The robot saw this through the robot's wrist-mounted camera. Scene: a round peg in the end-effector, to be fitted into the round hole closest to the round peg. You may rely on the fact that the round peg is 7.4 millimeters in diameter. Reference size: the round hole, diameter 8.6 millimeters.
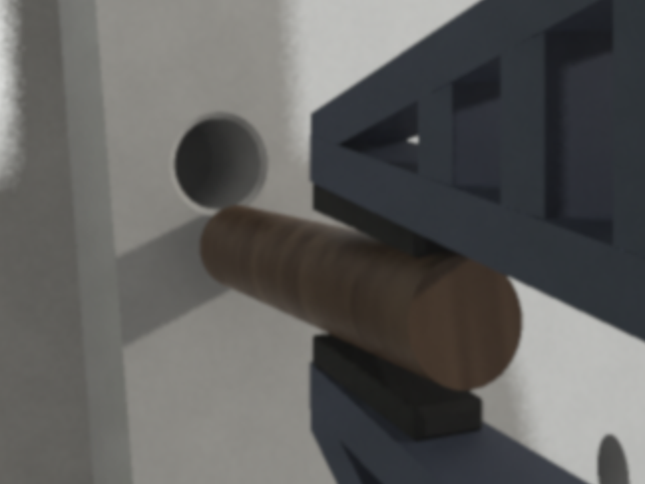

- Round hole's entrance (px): (219, 163)
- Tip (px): (237, 246)
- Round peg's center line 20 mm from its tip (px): (327, 276)
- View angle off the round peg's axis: 20.4°
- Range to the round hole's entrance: 9.9 cm
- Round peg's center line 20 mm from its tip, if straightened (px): (326, 274)
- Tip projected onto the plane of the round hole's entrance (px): (232, 244)
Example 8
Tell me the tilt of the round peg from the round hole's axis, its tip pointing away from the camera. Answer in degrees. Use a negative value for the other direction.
-0.4
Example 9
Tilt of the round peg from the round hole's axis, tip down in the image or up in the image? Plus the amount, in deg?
Up, 0.2°
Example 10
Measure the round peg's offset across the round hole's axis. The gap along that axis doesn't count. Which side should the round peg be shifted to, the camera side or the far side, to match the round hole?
The camera side, 2.8 mm.
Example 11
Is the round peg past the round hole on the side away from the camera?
Yes
